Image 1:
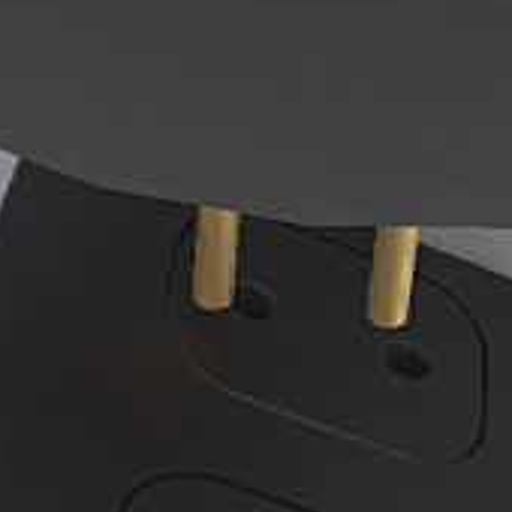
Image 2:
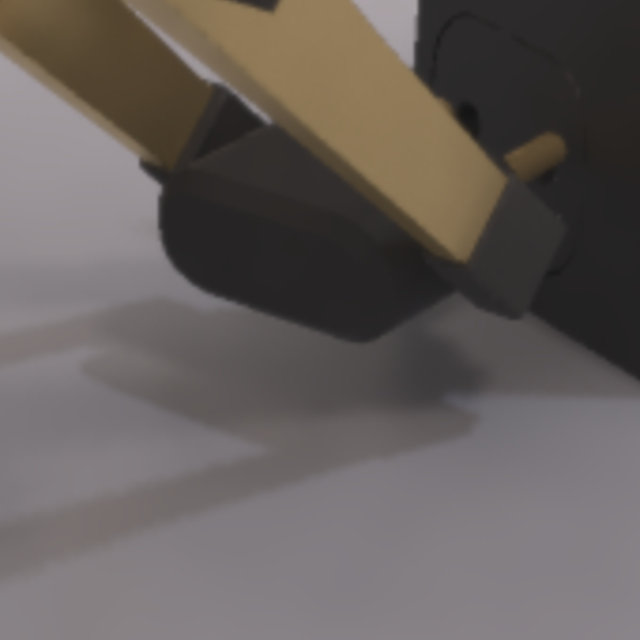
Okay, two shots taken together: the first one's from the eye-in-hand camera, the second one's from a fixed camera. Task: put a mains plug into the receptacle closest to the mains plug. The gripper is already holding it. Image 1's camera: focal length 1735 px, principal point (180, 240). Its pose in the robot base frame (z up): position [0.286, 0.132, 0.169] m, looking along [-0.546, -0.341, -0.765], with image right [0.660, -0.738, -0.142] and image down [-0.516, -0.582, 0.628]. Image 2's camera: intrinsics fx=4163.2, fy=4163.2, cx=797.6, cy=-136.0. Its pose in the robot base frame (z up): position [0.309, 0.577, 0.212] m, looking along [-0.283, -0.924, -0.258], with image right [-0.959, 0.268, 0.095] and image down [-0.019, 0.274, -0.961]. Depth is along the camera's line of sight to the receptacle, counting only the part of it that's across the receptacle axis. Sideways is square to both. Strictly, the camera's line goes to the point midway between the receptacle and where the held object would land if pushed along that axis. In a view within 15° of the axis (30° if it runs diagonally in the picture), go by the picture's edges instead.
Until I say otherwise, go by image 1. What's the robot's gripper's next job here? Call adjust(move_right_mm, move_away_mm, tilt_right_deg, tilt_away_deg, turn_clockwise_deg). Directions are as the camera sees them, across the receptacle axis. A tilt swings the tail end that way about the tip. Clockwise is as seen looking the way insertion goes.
adjust(4.2, 5.7, 20, -3, 0)
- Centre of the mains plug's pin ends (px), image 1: (299, 310)
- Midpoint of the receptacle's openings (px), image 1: (331, 330)
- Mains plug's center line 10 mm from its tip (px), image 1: (307, 232)
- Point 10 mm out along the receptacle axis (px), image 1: (367, 270)
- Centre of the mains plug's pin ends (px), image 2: (500, 130)
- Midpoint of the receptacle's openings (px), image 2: (504, 143)
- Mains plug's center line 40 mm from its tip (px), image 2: (306, 237)
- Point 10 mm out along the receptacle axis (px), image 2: (443, 152)
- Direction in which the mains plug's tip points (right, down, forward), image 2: [0.57, -0.30, 0.77]
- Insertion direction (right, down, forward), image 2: [0.79, -0.08, 0.60]
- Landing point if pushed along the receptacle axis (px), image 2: (529, 125)
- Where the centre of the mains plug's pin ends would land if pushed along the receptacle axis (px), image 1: (282, 339)
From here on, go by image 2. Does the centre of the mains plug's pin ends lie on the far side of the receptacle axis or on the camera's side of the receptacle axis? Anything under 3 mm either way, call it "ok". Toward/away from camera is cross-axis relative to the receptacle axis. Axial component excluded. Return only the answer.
Camera's side
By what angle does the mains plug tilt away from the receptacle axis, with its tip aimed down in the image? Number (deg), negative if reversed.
-15
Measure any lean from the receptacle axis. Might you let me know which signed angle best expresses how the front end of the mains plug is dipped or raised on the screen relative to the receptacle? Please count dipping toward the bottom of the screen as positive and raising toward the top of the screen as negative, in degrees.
-15°
